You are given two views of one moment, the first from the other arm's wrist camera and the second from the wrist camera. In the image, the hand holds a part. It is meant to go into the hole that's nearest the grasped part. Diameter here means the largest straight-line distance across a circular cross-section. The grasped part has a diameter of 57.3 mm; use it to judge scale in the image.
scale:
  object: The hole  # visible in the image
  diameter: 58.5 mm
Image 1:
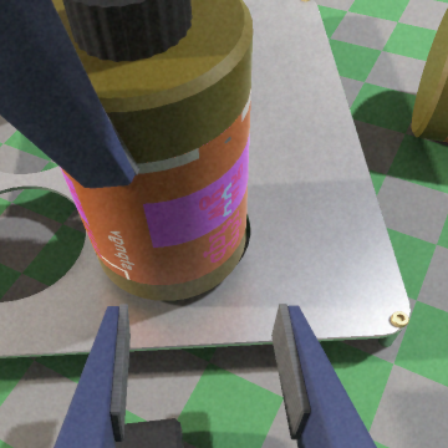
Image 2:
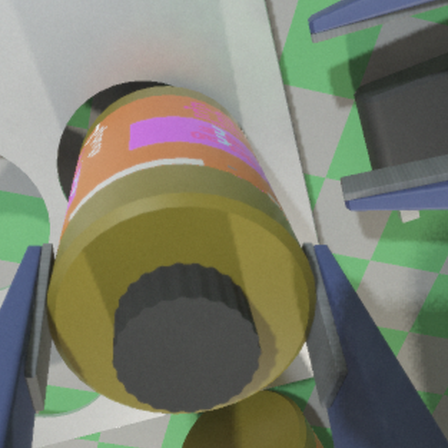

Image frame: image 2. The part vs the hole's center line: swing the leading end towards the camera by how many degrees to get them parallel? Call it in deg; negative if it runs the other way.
-1.3
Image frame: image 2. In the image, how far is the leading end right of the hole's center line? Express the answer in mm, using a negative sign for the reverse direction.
7
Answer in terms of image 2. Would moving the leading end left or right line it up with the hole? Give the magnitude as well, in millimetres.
Left, 7 mm
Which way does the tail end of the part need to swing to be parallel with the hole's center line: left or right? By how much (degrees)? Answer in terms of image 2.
Left, 0.6°
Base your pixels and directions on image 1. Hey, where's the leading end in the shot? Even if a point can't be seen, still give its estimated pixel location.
[170, 239]
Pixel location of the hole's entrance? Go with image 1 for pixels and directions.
[176, 229]
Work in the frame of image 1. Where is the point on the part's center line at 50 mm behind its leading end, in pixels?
[152, 136]
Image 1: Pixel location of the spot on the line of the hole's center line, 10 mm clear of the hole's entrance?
[174, 212]
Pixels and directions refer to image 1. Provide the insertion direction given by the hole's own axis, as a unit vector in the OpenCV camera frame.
[0.06, 0.51, 0.86]
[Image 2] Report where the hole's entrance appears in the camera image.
[143, 167]
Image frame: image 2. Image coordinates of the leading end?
[164, 170]
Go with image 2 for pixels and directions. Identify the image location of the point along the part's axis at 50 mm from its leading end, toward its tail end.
[173, 242]
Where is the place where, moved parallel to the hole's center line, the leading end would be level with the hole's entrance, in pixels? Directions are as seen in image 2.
[164, 167]
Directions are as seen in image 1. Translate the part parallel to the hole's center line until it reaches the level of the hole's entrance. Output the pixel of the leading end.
[171, 243]
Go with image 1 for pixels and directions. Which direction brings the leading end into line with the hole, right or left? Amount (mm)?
Right, 3 mm
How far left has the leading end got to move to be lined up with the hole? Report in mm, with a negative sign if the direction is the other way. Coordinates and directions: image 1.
-3
